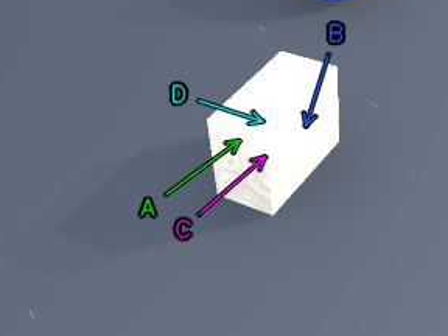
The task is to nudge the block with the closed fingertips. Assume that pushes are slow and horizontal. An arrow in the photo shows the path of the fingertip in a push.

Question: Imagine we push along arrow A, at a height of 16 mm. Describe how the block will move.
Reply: It slides, and turns clockwise by about 10° (seen from above).
